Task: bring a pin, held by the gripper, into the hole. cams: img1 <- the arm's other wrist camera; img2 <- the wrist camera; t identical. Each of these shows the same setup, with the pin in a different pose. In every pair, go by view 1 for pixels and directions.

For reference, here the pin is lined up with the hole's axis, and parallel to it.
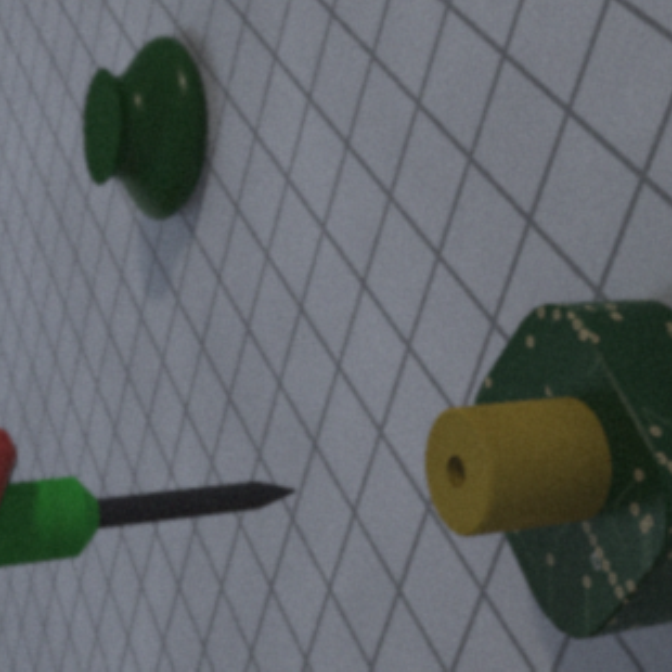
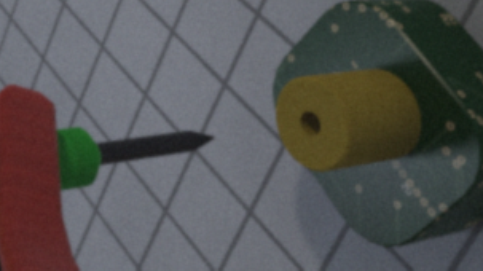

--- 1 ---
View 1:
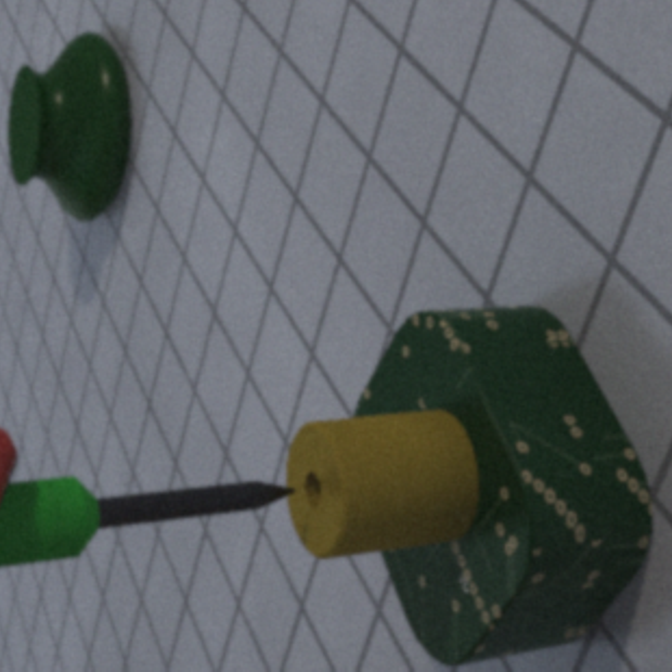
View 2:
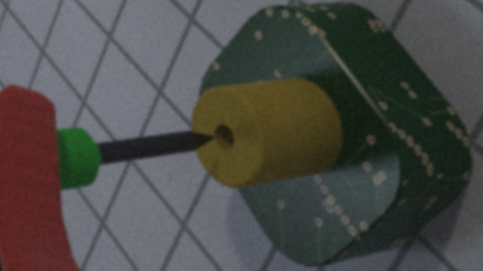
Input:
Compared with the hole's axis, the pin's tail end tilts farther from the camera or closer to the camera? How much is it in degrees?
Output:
0 deg
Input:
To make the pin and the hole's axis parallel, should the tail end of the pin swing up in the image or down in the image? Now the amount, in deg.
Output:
0 deg
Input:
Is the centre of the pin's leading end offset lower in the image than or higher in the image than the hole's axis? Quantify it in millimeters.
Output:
higher, 0.1 mm
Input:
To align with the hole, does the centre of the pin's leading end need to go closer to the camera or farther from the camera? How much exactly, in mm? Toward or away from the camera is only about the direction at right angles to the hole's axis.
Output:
farther, 0.1 mm
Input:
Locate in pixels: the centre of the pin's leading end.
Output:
[294, 490]
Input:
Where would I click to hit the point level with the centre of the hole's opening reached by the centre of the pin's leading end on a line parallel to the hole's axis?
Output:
[313, 488]
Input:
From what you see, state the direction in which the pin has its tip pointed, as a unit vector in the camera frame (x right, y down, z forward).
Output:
[0.88, 0.04, 0.48]

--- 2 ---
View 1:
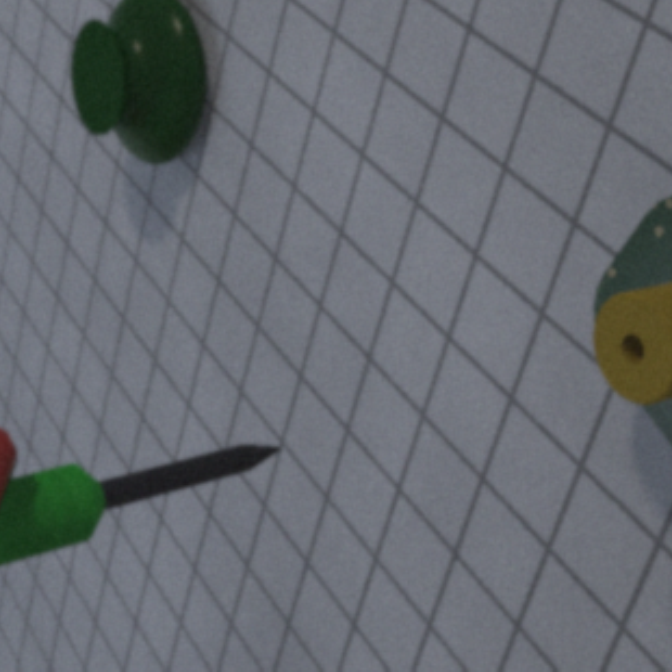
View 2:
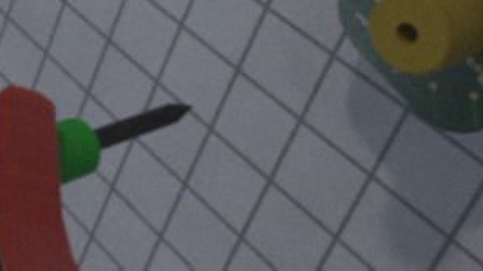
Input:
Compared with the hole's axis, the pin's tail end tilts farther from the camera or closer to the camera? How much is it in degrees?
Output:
0 deg
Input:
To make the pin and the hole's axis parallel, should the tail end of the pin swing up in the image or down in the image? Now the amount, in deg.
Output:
up, 1 deg
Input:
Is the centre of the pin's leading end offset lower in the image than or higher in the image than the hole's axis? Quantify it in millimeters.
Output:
lower, 1.1 mm
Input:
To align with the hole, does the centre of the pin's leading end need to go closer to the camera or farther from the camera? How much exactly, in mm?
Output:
closer, 8.4 mm
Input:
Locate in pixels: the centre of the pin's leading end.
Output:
[279, 448]
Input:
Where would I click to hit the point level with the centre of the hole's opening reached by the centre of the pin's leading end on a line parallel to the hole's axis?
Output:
[587, 369]
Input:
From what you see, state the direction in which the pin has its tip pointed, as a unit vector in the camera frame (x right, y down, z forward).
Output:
[0.80, -0.06, 0.60]

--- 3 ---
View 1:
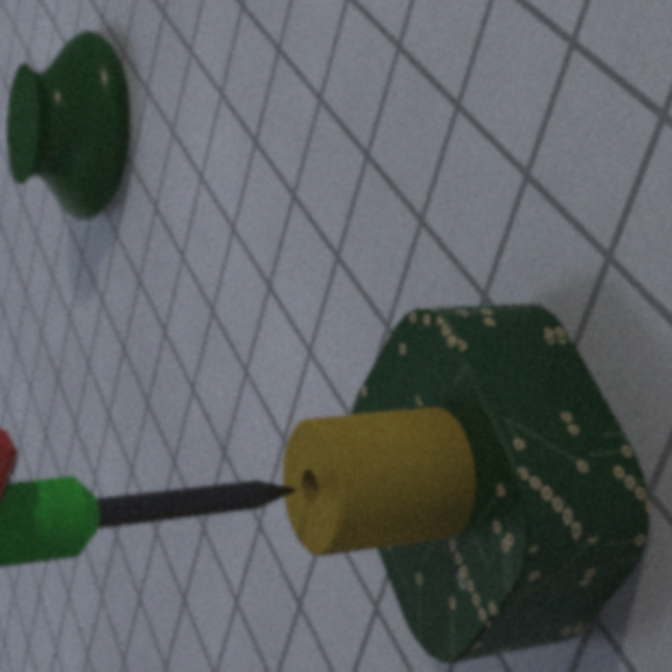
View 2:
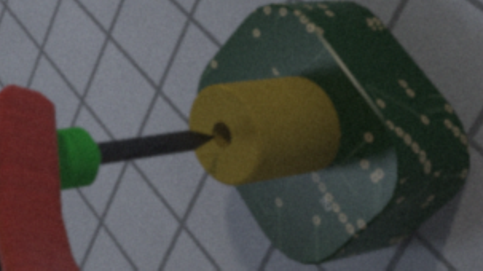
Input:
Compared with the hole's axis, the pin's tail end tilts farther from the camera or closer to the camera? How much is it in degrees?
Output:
0 deg
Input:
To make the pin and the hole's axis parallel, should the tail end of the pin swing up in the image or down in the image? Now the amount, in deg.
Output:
0 deg
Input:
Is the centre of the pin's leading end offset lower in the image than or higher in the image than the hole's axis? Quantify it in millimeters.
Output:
lower, 0.1 mm
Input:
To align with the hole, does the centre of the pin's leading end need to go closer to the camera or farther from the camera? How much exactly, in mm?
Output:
farther, 0.1 mm
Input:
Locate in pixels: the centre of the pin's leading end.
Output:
[294, 489]
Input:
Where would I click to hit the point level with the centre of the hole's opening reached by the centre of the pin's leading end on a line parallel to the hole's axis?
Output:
[310, 488]
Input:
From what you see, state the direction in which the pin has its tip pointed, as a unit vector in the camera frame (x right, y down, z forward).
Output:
[0.88, 0.04, 0.48]
